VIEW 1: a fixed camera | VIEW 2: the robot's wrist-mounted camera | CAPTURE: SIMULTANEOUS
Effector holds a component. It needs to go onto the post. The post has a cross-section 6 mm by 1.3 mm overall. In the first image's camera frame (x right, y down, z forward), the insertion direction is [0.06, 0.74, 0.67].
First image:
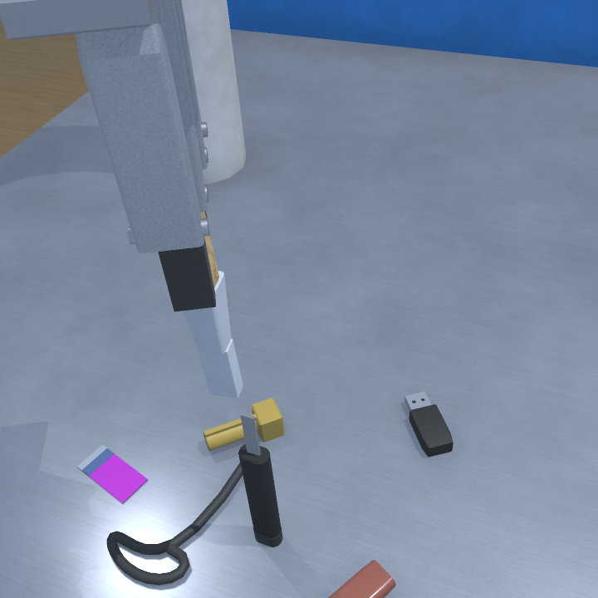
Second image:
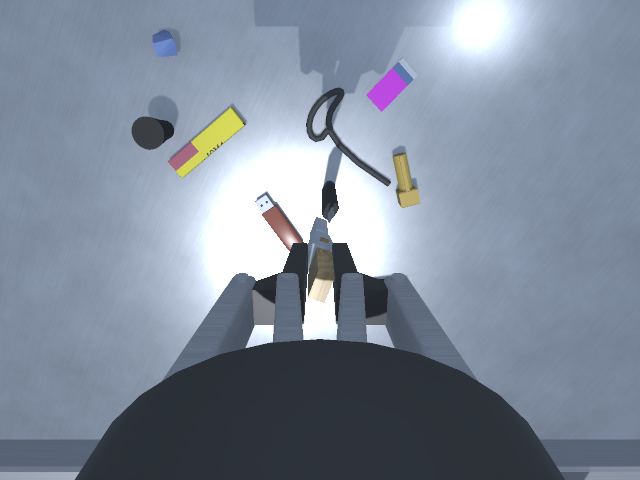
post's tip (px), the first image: [247, 415]
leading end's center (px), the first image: [226, 390]
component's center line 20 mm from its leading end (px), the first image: [217, 351]
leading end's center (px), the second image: [318, 227]
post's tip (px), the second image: [331, 222]
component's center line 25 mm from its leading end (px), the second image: [318, 241]
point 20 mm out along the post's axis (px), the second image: [332, 232]
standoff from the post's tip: 26.1 mm
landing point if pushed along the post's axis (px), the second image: [318, 214]
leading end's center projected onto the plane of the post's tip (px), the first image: [235, 433]
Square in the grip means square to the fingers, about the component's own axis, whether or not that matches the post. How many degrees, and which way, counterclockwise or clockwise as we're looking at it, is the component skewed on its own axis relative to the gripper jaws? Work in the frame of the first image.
20 degrees clockwise
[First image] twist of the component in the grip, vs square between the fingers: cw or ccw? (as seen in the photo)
cw
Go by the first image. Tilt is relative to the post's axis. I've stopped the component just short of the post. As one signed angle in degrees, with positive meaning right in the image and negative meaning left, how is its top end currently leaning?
-2°
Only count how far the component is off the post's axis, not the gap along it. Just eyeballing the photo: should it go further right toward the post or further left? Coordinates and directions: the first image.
It should go further right.
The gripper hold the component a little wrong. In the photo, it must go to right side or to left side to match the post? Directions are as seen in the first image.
Right side
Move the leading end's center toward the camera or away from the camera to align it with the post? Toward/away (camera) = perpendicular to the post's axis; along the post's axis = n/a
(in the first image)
away
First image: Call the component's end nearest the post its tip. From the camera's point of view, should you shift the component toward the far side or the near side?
The far side
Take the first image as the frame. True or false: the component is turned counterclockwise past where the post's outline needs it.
True
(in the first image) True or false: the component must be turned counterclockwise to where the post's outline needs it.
False
